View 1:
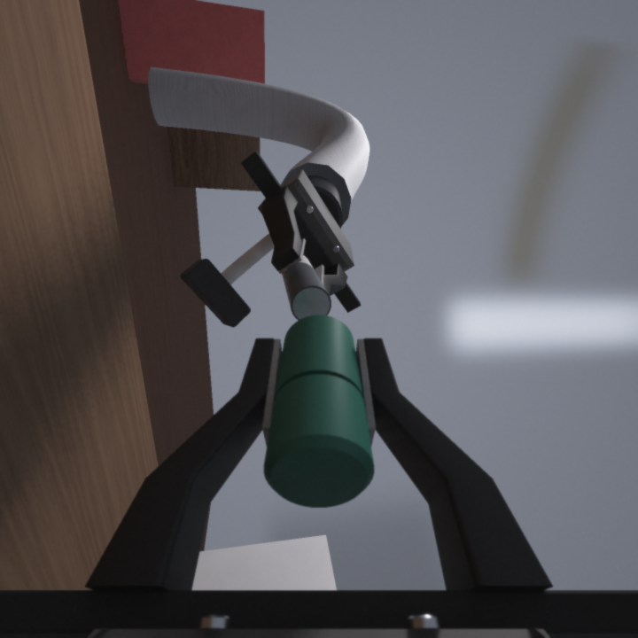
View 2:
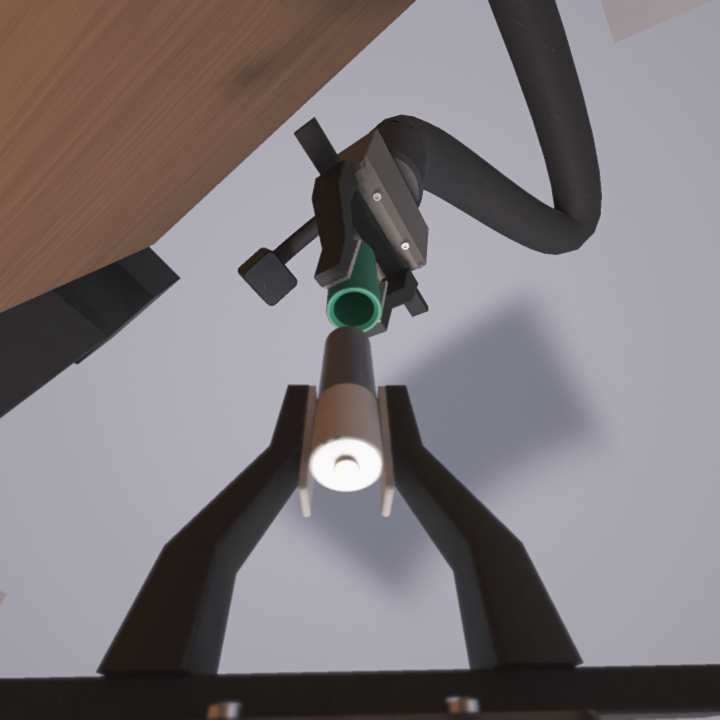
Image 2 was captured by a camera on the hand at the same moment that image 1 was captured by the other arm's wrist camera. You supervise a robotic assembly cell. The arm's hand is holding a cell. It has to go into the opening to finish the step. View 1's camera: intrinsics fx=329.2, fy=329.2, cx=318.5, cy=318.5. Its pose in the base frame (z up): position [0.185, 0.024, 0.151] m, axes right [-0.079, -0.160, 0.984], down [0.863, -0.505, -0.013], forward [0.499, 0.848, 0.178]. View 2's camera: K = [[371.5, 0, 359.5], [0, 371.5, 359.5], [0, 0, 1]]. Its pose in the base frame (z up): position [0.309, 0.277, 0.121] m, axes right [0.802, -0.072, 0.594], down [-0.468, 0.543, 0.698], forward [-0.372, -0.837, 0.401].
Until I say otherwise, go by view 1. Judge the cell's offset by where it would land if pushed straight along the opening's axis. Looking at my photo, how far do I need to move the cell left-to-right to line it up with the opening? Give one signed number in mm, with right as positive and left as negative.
+3.4 mm
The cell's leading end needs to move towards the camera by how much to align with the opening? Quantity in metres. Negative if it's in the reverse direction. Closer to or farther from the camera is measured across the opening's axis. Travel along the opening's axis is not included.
-0.0012
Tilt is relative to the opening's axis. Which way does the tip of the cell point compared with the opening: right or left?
Right
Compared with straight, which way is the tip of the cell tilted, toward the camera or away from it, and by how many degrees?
Toward the camera, 6.6°
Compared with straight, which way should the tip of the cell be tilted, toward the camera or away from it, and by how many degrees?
Away from the camera, 6.6°
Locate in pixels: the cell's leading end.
[311, 305]
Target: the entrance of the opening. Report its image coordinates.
[319, 344]
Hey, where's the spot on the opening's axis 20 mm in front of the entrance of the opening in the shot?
[319, 317]
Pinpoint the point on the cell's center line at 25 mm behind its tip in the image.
[304, 287]
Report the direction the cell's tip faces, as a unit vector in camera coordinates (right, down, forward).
[0.17, 0.40, -0.90]
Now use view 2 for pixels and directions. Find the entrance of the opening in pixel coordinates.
[354, 311]
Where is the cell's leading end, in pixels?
[347, 346]
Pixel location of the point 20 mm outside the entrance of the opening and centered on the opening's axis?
[354, 338]
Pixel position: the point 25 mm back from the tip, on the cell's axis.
[347, 379]
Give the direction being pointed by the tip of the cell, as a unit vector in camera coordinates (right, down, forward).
[-0.03, -0.48, 0.88]
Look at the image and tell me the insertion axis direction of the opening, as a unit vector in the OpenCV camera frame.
[-0.02, -0.65, 0.76]
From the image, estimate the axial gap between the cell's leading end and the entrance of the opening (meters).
0.0285 m
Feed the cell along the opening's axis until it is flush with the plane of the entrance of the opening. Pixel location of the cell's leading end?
[347, 307]
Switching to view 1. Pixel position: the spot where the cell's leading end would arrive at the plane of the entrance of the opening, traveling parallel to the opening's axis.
[309, 341]
